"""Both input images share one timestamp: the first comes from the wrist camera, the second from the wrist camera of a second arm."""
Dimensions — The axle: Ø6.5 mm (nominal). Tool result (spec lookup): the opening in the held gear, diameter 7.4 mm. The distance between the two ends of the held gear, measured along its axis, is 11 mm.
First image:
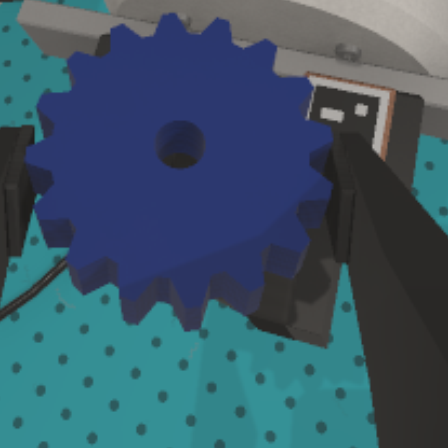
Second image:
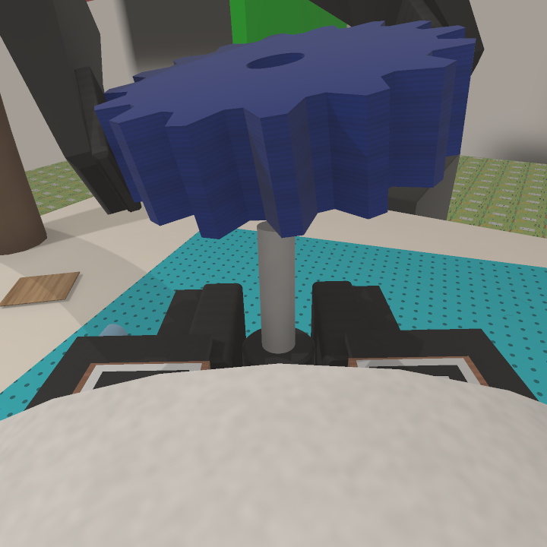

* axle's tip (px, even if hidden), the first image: [196, 236]
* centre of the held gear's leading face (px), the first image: [179, 175]
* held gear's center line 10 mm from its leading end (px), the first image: [179, 148]
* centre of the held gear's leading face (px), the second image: [288, 150]
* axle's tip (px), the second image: [275, 225]
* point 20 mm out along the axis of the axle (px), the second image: [273, 96]
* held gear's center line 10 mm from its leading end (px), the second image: [277, 73]
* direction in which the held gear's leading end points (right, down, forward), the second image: [0.16, 0.77, 0.61]
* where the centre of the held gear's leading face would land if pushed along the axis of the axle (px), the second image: [288, 238]
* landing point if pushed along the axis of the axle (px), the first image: [194, 191]
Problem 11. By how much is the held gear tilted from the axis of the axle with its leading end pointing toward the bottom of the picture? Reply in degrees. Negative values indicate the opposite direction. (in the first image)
+11
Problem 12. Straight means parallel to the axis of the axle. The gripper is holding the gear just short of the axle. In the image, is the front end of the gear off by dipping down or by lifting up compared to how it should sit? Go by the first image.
down
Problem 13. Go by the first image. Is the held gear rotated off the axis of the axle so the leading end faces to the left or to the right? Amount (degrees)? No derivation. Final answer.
left, 11°
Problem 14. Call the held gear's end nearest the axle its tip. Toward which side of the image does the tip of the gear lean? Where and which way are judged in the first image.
Left
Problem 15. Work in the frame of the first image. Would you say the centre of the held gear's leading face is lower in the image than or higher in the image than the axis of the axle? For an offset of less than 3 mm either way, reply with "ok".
higher
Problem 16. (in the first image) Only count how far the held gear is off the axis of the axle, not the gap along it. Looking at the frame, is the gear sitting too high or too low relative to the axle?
Too high
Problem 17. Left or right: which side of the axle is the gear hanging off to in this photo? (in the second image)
right
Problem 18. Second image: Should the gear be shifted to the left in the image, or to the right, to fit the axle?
It should be shifted to the left.
